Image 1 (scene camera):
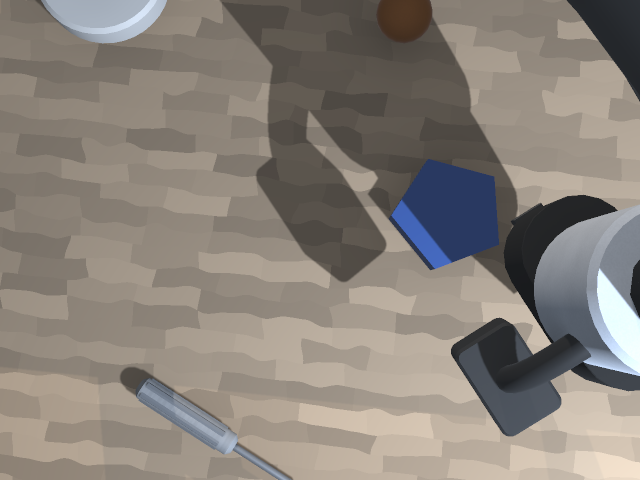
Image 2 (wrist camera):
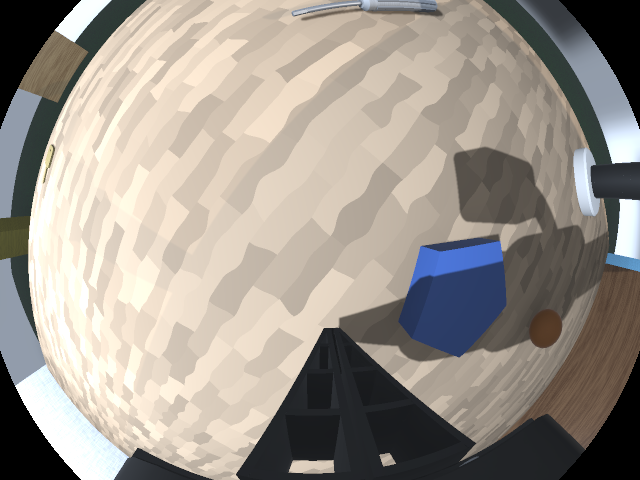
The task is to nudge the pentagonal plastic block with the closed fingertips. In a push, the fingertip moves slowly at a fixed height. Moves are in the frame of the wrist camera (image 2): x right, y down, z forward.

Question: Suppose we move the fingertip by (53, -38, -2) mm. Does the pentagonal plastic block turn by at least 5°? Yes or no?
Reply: Yes

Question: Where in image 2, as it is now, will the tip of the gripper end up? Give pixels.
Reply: (433, 266)

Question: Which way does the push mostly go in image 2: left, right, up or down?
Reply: right

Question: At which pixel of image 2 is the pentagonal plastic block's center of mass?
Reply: (459, 296)

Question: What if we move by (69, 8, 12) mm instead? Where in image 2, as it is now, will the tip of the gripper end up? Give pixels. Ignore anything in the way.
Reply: (436, 332)

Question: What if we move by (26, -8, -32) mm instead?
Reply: (404, 352)

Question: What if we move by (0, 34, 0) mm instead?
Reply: (330, 388)

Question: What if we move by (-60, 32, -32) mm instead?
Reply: (208, 411)
